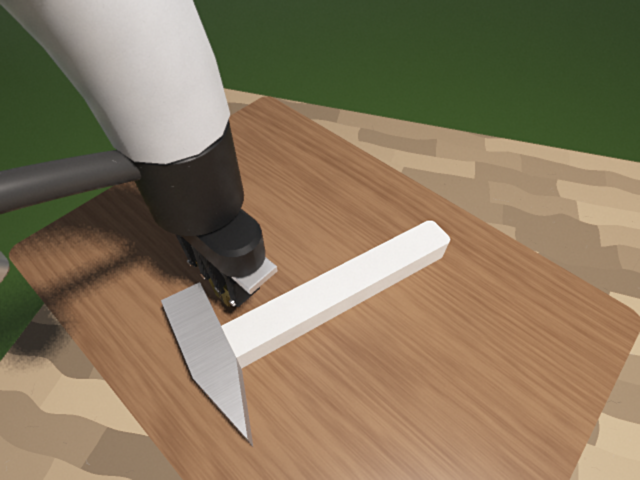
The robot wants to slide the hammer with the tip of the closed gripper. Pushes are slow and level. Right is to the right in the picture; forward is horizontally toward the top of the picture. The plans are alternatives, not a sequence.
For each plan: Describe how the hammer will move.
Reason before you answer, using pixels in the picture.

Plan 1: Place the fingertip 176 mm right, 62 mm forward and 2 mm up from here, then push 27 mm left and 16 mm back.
Center of mass: (223, 344)
Path: (452, 226) to (422, 242)
Looking along the push, its line passes 1 mm left of the center of mass.
That leaves almost no lever to turn it.
Answer: It slides along with almost no turn.

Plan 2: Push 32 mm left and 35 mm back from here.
Center of mass: (223, 344)
Path: (230, 293) to (177, 338)
Looking along the push, its line passes 29 mm right of the center of mass.
Pushing on the right turns it counterclockwise.
Answer: It slides, and turns counterclockwise by about 40° (seen from above).

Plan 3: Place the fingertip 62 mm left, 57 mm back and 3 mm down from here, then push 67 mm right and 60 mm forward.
Center of mass: (223, 344)
Path: (127, 370) to (238, 291)
Looking along the push, its line passes 31 mm left of the center of mass.
Pushing on the left turns it clockwise.
Answer: It slides, and turns clockwise by about 50° (seen from above).

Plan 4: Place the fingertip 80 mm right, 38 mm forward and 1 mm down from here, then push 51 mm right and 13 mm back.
Center of mass: (223, 344)
Path: (337, 252) to (404, 266)
Looking along the push, its line passes 96 mm left of the center of mass.
Pushing on the left turns it clockwise.
Answer: It slides, and turns clockwise by about 10° (seen from above).

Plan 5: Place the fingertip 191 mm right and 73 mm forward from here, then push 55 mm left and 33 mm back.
Center of mass: (223, 344)
Path: (467, 218) to (407, 250)
The line of the push goes through the center of mass.
That leaves almost no lever to turn it.
Answer: It slides along with almost no turn.
